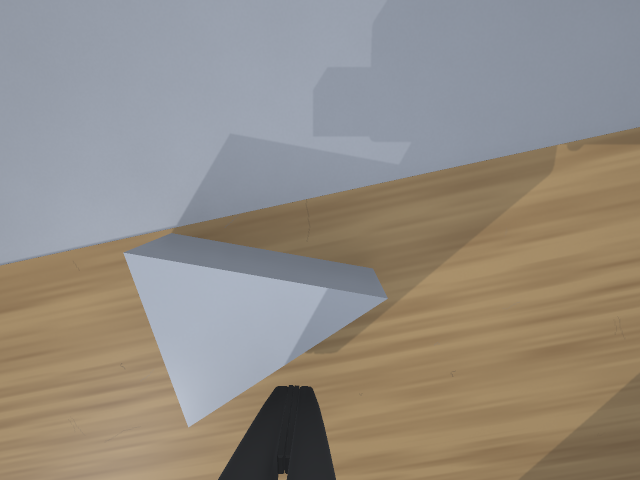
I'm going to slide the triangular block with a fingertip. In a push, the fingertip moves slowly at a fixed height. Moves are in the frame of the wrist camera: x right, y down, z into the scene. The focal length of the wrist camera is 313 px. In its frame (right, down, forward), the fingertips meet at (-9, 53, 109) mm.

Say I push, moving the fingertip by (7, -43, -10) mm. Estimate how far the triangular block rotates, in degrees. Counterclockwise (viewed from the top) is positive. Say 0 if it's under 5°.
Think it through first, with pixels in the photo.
The push goes from (294, 392) to (315, 270).
In the photo, it goes mostly up.
The center of mass is at (244, 309). Projected to the push's height, it's at (246, 305).
The push's line passes right of the center of mass.
Pushing up, right of the center of mass, turns it counterclockwise.
Answer: 33
